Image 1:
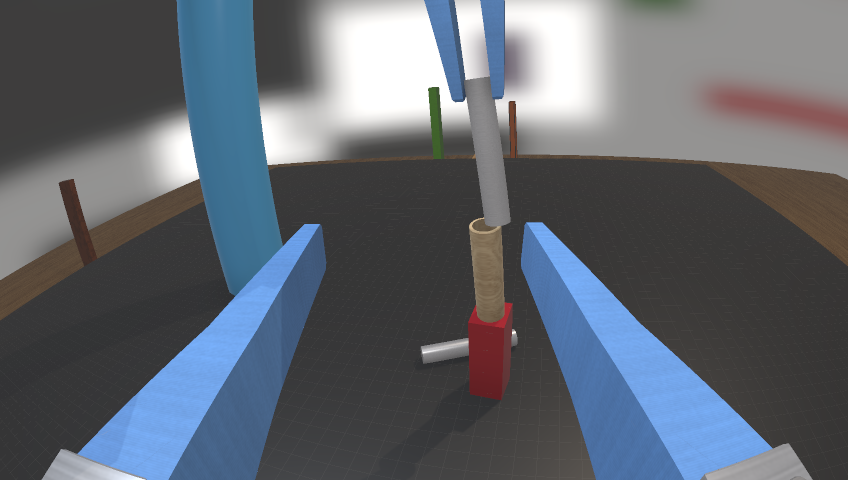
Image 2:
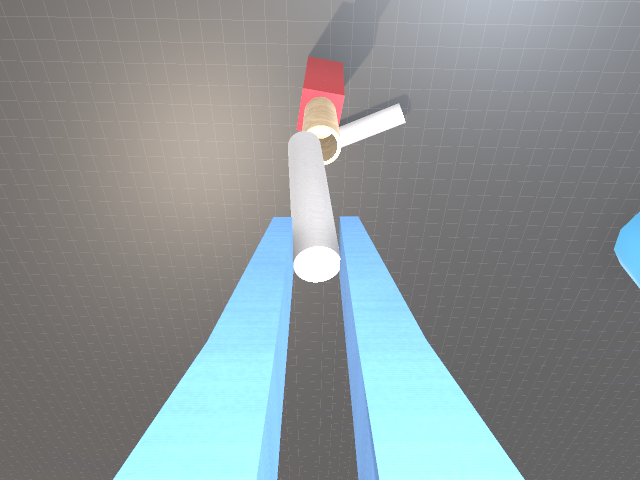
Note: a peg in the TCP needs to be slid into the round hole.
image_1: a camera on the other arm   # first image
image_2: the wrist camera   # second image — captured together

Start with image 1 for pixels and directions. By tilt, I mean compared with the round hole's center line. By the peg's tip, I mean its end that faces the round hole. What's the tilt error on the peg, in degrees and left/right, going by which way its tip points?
3° right
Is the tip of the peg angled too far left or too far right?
Too far right
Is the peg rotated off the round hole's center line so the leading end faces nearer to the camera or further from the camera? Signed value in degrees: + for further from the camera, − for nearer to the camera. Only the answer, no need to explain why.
-10
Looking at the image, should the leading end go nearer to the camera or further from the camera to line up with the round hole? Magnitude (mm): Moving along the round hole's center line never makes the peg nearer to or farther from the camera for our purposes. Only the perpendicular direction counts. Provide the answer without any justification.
Further, 1 mm
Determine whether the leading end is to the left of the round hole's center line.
No
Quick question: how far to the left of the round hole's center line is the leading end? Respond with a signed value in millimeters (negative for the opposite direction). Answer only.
-7
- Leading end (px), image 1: (497, 221)
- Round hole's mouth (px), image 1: (485, 224)
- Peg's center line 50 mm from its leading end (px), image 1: (484, 124)
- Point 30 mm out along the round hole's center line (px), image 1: (480, 171)
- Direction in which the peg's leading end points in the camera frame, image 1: [0.17, 0.92, 0.34]
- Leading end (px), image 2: (304, 146)
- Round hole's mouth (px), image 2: (320, 146)
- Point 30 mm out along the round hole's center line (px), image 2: (321, 170)
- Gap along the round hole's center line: 2 mm
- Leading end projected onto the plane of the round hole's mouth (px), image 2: (304, 145)
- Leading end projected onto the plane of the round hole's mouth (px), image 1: (498, 225)
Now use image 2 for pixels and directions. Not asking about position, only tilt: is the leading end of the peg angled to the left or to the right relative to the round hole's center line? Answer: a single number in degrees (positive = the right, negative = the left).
-5
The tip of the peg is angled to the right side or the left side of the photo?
It is angled to the left side.
